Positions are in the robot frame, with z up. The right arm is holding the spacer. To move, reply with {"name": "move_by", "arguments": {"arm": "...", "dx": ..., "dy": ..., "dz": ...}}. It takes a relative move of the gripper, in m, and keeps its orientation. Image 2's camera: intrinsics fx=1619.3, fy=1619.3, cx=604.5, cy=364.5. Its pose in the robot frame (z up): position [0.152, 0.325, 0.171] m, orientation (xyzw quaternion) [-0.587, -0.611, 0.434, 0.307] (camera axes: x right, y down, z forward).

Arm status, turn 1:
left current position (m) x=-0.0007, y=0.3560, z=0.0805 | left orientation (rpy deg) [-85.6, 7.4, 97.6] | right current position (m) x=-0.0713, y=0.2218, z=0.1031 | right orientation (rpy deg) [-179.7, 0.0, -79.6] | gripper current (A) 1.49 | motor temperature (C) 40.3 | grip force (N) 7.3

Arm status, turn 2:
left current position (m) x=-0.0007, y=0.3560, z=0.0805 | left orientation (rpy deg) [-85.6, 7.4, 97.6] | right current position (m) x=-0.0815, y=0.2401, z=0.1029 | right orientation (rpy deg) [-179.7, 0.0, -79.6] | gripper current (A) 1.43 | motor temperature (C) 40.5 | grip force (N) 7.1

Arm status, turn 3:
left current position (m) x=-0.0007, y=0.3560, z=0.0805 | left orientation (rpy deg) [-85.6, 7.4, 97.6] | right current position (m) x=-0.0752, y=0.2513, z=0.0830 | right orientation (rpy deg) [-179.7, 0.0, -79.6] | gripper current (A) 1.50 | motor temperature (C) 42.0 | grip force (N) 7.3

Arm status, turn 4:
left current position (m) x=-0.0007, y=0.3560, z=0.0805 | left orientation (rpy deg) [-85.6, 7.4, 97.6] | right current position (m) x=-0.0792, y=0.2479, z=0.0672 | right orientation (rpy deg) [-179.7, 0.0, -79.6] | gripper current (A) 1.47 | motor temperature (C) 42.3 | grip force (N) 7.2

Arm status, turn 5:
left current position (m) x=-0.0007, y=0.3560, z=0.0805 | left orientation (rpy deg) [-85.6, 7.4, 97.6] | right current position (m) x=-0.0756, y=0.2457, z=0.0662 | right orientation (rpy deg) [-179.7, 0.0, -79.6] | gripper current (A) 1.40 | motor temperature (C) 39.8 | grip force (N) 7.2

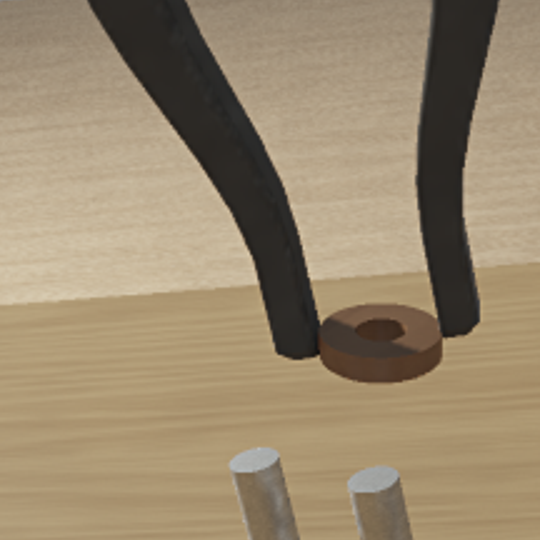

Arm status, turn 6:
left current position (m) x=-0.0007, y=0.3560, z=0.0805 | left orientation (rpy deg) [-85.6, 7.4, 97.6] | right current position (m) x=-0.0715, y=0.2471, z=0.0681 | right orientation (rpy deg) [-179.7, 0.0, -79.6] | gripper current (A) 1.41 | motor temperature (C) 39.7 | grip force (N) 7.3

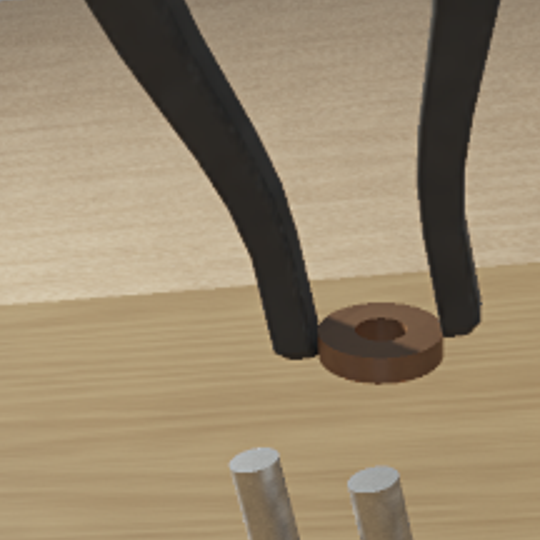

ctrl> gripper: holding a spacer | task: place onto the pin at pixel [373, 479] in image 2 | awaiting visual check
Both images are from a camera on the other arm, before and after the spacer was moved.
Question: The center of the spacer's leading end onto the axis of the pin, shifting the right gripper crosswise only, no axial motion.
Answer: {"name": "move_by", "arguments": {"arm": "right", "dx": 0.0315, "dy": 0.0060, "dz": 0.0000}}
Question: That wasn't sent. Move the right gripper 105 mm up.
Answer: {"name": "move_by", "arguments": {"arm": "right", "dx": 0.0000, "dy": 0.0000, "dz": 0.1050}}
